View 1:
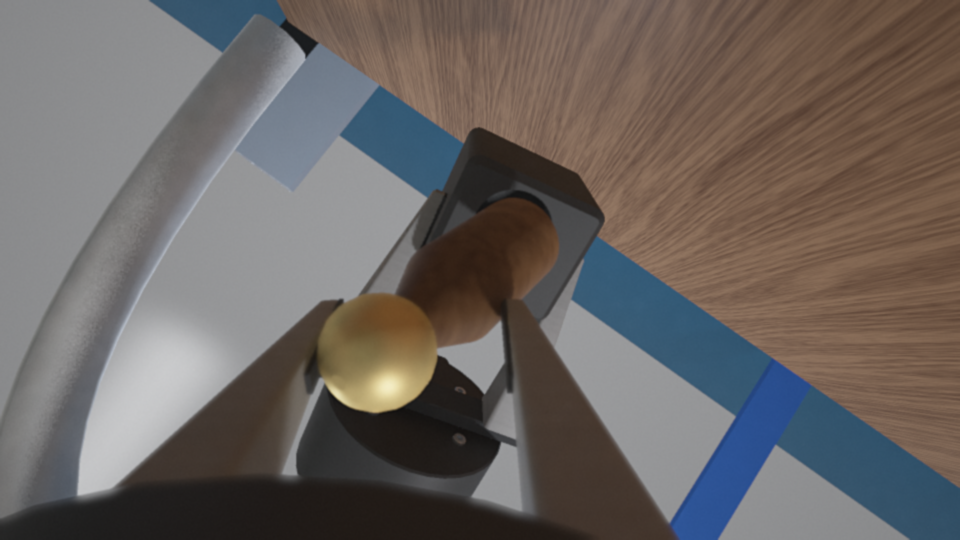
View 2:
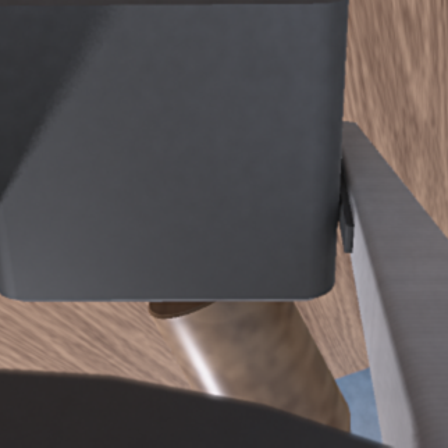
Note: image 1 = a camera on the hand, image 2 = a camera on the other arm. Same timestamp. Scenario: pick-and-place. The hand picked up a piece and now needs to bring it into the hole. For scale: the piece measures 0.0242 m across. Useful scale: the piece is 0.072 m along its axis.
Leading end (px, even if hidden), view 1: x=518, y=239
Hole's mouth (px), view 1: x=512, y=228
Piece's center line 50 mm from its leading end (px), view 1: x=414, y=322
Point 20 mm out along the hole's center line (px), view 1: x=517, y=254
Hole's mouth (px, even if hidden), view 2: x=194, y=200
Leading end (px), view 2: x=205, y=274
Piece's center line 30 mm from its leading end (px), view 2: x=277, y=407
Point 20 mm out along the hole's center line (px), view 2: x=197, y=295
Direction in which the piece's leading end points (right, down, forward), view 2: [-0.45, -0.88, -0.15]
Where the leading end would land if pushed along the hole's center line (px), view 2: x=202, y=189
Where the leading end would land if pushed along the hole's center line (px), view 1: x=514, y=217
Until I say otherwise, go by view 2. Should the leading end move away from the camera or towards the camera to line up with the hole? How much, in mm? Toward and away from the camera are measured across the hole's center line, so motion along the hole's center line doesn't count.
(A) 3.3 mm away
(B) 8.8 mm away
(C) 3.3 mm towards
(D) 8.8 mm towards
C
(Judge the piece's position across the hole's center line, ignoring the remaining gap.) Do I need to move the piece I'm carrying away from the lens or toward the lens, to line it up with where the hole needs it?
I need to move it toward the lens.
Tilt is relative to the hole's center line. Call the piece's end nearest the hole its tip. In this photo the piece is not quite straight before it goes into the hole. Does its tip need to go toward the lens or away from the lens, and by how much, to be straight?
Toward the lens, 15.1°
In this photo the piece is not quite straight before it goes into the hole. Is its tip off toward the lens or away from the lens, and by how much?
Away from the lens, 15.1°
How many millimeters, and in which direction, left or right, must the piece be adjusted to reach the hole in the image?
1.5 mm, left
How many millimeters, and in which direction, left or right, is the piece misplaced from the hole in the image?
1.5 mm, right
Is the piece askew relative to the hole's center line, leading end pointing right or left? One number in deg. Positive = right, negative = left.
-25.0
